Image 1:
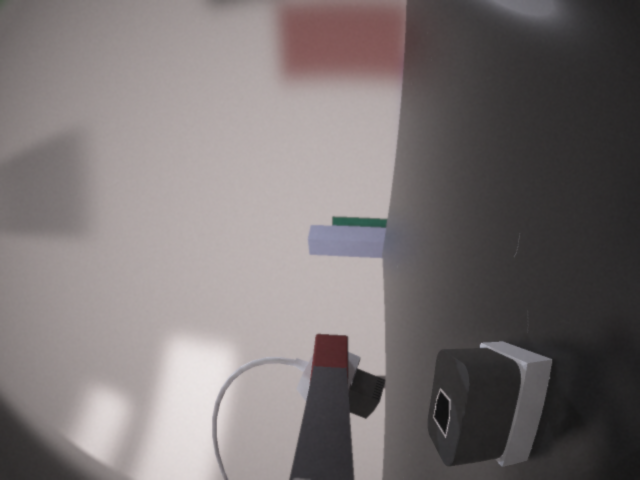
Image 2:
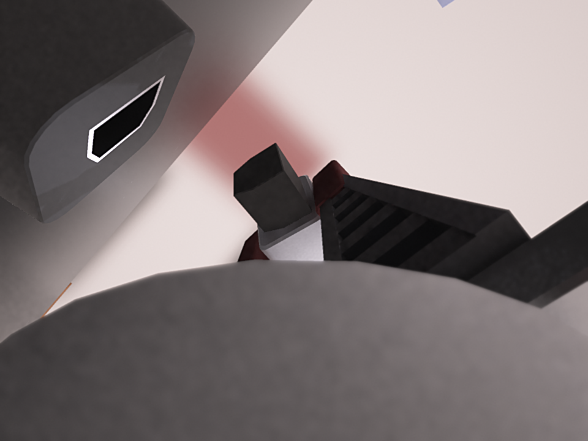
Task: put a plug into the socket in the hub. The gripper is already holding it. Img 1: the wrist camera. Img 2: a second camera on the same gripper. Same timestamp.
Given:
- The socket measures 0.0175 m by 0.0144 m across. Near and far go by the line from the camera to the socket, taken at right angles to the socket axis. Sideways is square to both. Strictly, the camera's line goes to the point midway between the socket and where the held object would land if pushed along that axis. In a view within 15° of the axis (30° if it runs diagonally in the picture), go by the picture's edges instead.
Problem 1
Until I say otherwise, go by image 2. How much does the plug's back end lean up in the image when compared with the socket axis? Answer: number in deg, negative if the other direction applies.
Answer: -10

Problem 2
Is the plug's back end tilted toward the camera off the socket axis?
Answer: no

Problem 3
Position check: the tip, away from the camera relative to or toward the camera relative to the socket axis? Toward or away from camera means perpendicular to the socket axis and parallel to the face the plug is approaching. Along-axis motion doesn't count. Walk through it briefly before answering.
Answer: Image 2: tip at (255, 169), socket at (124, 123)
Image 1: tip at (377, 397), socket at (442, 410)
Let g be the gap along the axis, d the offset away from image 2's camera, and s the offset downward in image 2
s ≈ -11.2 mm
In image 2 it looks 27.3 mm out along the axis: 0.97 g + 0.25 d + 0.02 s = 27.3
In image 1 it looks -7.0 mm across the axis (down is positive): -0.99 d - 0.13 s = -7.0
Solving: g = 26.2 mm, d = 8.5 mm
Answer: away

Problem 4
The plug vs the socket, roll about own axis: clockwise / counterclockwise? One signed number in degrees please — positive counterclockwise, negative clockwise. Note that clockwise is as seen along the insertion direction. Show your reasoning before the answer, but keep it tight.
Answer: Across its tip, its midline runs from (232, 183) to (279, 154)
Matched to the socket, that would run from (237, 173) to (276, 164)
So it's rolled about 37° clockwise
Answer: -37
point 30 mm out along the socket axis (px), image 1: (370, 412)
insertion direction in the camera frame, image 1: [0.99, 0.05, -0.09]
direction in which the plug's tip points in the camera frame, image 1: [0.91, 0.39, -0.16]
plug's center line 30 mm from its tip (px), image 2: (310, 242)
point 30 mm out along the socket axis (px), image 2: (240, 217)
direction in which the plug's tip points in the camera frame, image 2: [-0.49, -0.66, -0.57]
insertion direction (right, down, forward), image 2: [-0.72, -0.63, -0.29]
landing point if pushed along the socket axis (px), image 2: (168, 91)
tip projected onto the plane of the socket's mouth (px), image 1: (433, 396)

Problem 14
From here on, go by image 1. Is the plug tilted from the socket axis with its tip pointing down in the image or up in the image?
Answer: down

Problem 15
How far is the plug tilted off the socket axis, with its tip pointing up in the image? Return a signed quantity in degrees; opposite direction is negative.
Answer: -20
